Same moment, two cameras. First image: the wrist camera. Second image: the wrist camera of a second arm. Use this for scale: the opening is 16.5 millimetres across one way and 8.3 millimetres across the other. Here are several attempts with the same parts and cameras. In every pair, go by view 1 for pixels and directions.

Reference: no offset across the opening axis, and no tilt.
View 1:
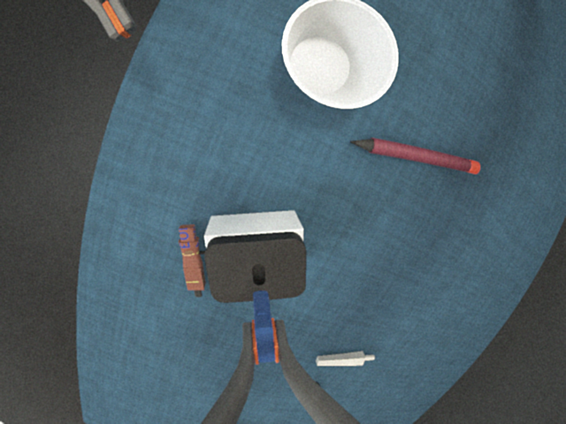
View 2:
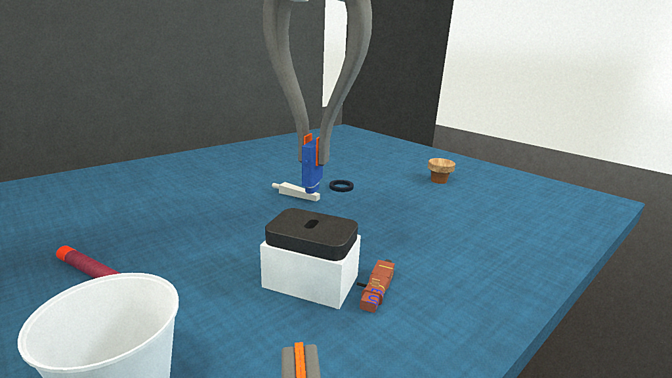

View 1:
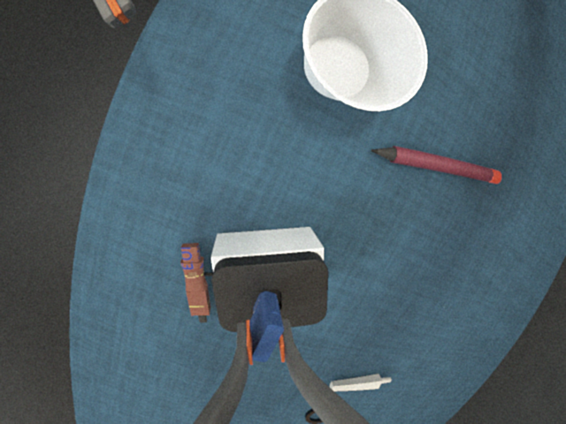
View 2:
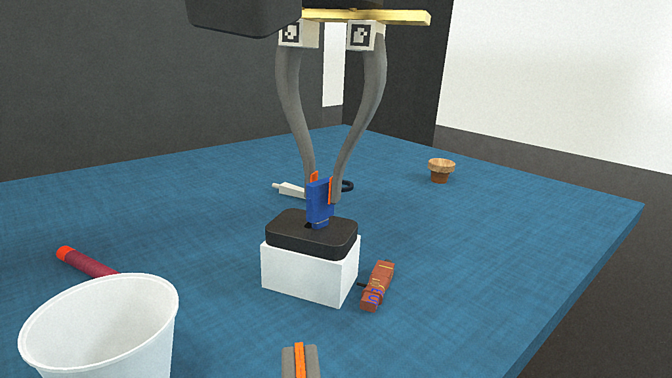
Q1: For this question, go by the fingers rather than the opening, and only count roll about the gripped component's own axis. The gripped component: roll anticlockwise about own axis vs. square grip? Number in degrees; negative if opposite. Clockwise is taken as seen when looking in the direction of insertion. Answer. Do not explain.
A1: -25
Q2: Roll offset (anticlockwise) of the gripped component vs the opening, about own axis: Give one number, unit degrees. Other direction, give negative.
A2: -25
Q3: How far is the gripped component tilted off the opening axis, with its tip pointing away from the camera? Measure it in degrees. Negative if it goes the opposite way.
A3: 0
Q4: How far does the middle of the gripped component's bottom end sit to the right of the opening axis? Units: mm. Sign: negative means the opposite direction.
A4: -7.3
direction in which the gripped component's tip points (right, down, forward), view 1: [-0.13, -0.27, 0.95]

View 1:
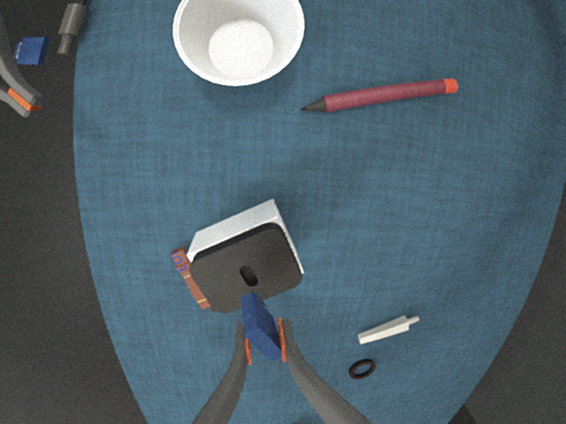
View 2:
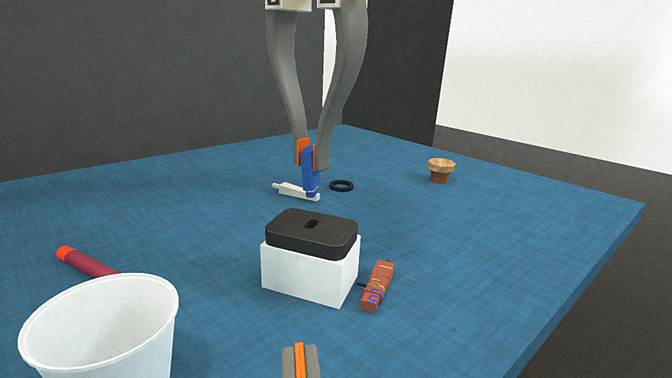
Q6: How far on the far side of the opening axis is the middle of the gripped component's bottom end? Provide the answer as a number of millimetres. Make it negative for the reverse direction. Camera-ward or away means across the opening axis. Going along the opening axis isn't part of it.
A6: 3.3
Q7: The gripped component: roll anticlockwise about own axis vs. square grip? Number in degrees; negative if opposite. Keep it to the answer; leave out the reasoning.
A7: 29
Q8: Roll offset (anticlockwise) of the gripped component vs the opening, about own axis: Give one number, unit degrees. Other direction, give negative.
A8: 8
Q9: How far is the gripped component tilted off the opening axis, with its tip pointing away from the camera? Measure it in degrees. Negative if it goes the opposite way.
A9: 1
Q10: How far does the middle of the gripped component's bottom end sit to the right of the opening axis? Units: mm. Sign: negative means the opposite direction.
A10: 3.5
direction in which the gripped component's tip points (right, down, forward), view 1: [-0.20, -0.30, 0.93]

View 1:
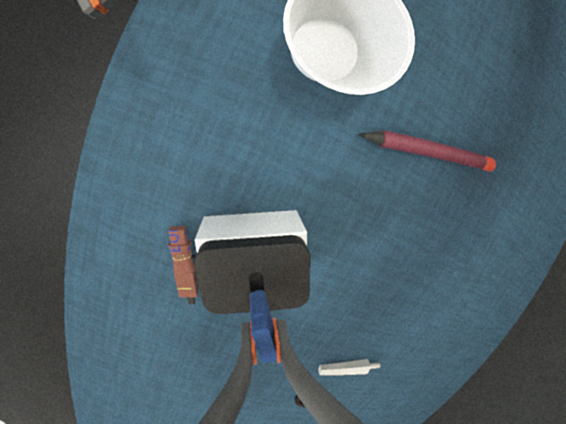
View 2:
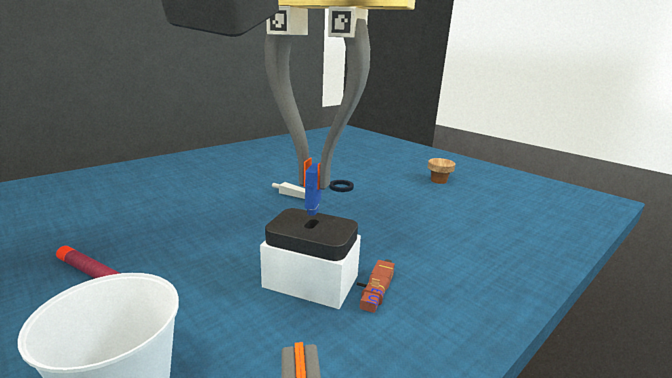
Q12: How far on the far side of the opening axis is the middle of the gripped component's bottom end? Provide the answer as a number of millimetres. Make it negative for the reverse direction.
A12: 6.0
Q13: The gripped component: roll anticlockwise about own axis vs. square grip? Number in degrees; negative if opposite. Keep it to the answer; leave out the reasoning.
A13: 9
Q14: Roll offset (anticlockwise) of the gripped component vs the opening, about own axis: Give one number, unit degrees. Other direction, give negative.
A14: 9
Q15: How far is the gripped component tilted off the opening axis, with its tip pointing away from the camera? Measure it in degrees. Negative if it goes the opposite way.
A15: -1
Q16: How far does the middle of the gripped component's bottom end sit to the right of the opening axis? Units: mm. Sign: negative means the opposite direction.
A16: 1.6
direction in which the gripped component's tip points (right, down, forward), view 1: [-0.12, -0.35, 0.93]

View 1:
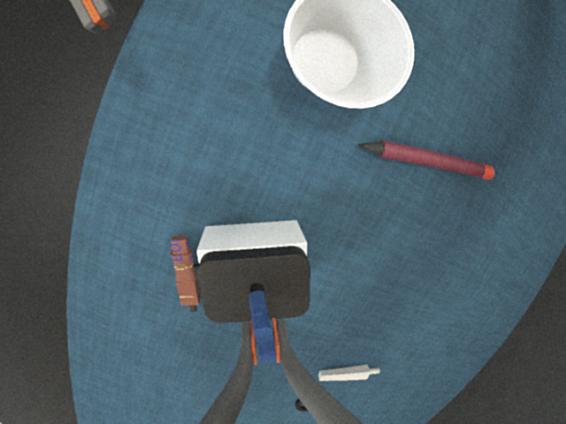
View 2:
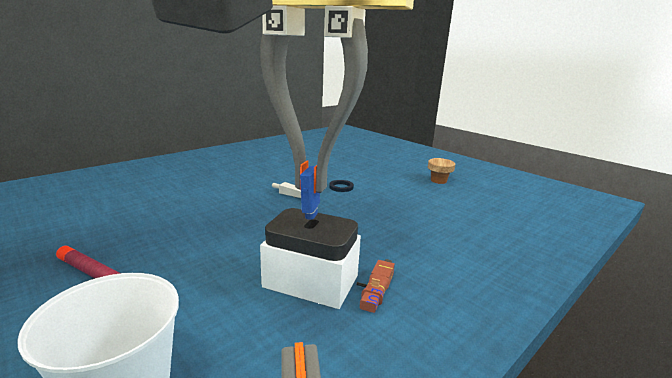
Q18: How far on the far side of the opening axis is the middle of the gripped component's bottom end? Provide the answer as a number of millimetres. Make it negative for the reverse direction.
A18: -0.3
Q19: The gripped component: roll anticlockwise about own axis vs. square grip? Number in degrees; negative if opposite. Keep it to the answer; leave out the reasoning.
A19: 5
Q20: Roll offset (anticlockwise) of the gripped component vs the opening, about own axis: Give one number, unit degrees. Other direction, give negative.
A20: 5
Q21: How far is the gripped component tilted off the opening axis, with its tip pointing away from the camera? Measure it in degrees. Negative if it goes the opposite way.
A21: 0
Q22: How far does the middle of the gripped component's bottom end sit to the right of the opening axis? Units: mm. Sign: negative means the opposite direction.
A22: 0.0
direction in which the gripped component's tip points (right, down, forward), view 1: [-0.17, -0.32, 0.93]

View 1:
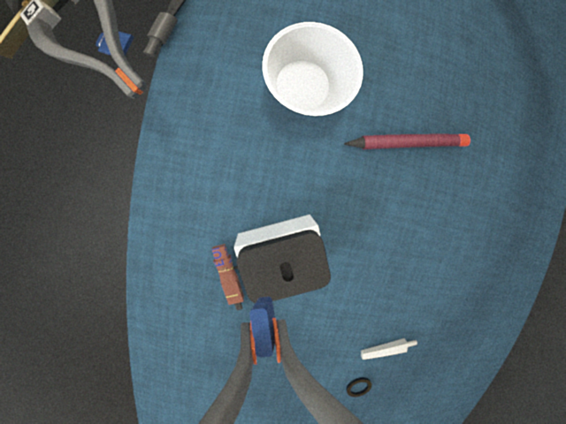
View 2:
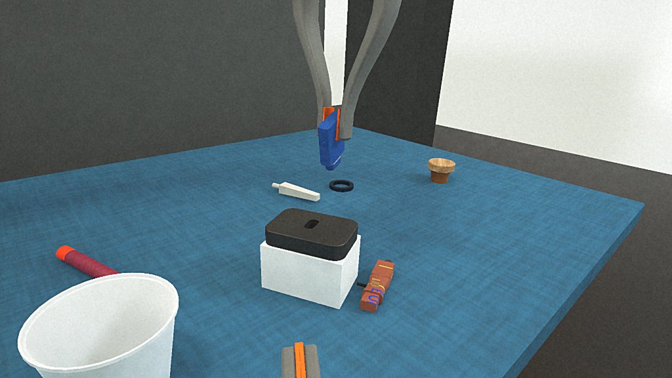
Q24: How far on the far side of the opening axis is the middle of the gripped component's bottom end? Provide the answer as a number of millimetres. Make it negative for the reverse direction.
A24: 2.9
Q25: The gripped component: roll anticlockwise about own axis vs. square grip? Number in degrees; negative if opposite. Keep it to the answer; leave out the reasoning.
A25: 3
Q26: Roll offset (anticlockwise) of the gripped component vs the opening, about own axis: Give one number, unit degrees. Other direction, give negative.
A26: -8
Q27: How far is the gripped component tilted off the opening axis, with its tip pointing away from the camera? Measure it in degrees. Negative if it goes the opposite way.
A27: 18
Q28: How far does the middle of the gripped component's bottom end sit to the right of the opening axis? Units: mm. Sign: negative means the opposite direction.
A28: -15.4
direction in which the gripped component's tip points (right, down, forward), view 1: [0.04, 0.10, 0.99]
